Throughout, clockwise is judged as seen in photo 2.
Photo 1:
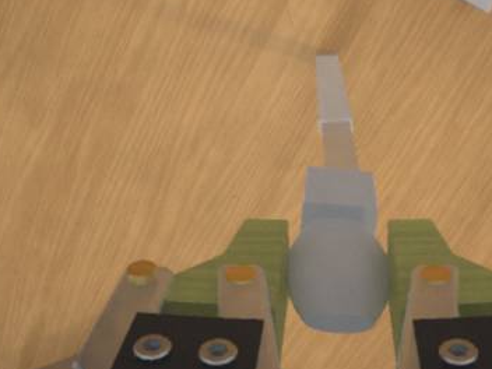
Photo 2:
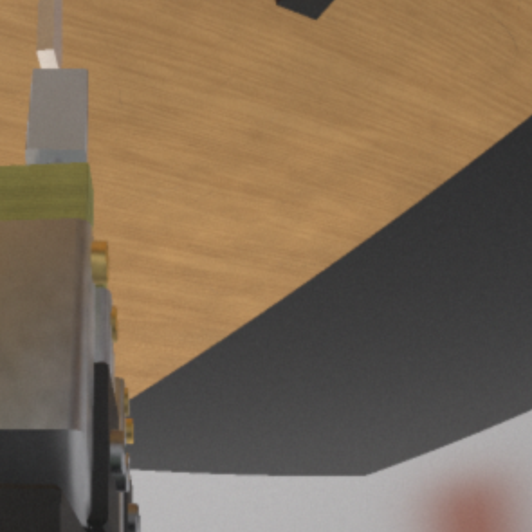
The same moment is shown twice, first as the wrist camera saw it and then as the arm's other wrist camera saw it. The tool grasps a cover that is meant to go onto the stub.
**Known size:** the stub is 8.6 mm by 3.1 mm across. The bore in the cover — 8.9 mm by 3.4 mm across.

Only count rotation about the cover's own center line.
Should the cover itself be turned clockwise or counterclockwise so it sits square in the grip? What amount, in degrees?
5° counterclockwise
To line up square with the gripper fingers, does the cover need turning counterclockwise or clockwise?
counterclockwise
